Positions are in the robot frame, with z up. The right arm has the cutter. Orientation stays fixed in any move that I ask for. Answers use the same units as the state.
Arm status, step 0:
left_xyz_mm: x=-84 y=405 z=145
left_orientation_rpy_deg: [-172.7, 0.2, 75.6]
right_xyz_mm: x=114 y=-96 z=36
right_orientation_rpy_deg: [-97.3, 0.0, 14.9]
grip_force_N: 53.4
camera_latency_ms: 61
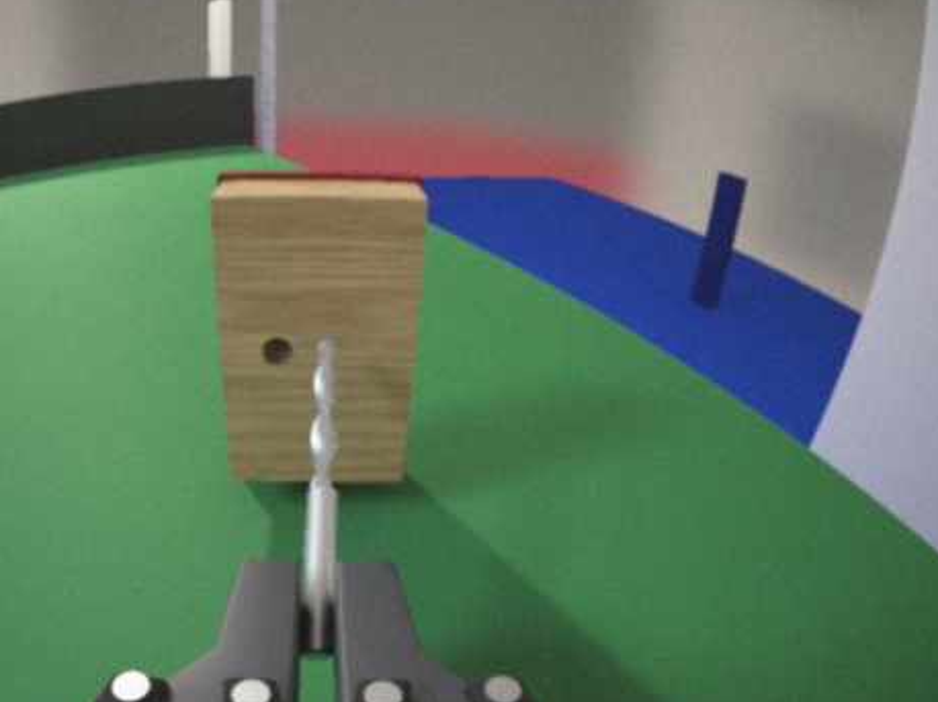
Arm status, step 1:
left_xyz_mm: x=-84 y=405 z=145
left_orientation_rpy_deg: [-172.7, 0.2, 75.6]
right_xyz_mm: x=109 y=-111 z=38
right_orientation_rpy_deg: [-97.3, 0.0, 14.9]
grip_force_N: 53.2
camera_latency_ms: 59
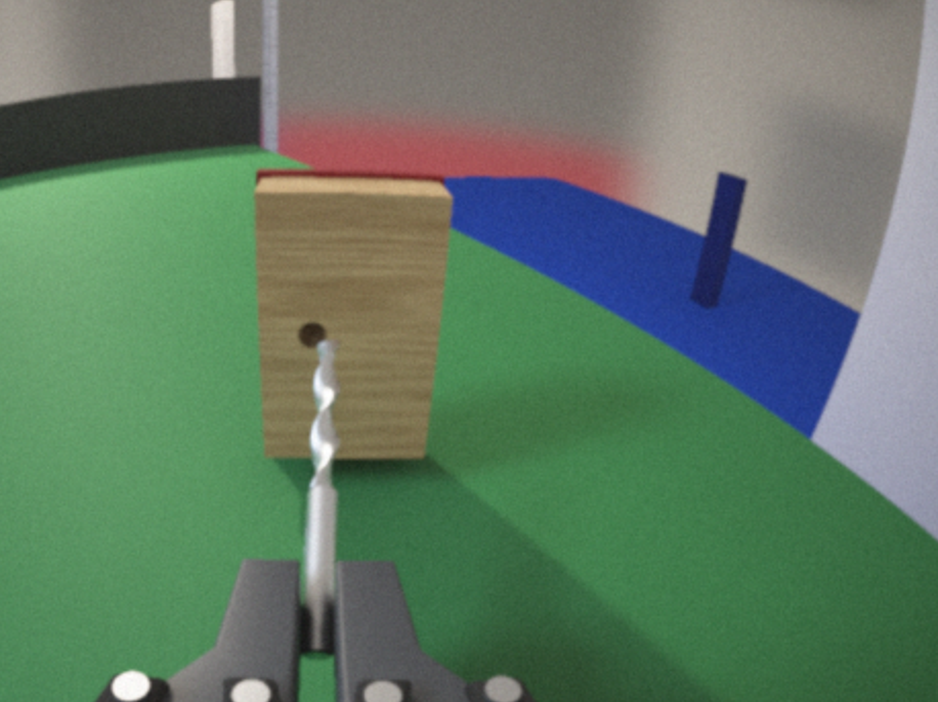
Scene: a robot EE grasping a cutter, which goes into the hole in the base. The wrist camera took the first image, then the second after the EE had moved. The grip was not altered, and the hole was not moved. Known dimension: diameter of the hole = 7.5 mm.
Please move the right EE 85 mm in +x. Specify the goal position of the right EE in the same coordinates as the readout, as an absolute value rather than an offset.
x=194 y=-111 z=38
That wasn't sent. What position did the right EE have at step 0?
x=114 y=-96 z=36
